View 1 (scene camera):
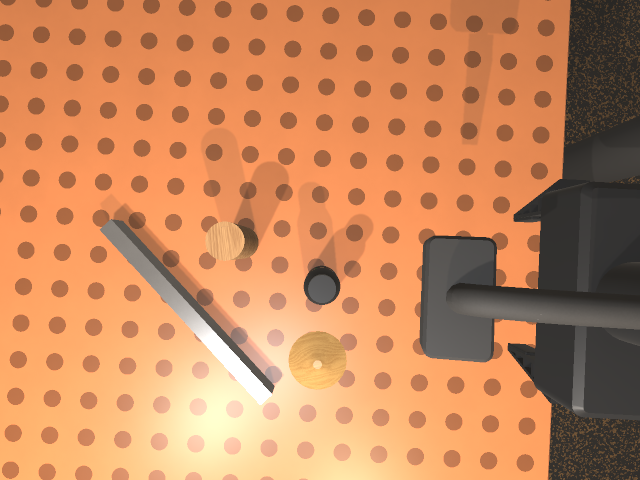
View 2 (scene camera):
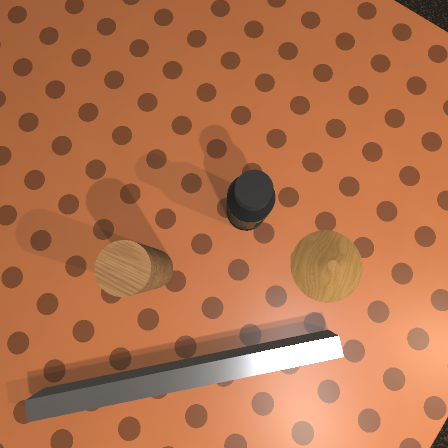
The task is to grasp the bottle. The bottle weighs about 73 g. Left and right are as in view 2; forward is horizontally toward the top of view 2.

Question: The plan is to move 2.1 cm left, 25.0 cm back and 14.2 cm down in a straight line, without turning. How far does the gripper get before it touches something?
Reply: About 18.4 cm
